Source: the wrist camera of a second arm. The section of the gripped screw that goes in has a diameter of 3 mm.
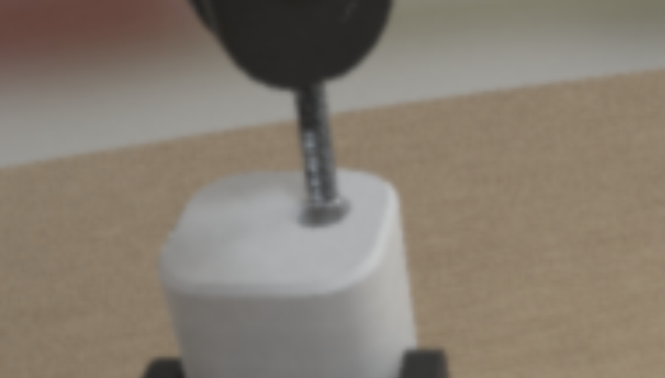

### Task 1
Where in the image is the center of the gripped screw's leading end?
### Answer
(323, 200)

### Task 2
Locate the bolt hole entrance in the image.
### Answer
(320, 210)

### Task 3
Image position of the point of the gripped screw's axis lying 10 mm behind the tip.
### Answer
(310, 99)

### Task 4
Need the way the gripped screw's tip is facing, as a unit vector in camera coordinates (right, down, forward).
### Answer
[0.00, 0.85, 0.53]

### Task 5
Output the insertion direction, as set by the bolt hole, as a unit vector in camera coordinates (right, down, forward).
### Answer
[0.00, 0.82, 0.57]

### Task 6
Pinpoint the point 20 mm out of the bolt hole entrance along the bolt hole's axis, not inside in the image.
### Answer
(289, 4)

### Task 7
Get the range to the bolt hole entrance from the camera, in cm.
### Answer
11.0 cm

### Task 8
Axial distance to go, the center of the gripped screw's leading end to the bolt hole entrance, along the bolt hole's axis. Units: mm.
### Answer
0 mm

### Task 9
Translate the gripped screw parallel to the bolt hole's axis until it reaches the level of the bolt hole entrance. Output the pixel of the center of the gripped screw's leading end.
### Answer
(324, 202)

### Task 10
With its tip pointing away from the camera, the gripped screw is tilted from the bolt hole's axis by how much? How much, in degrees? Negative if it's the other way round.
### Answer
-3
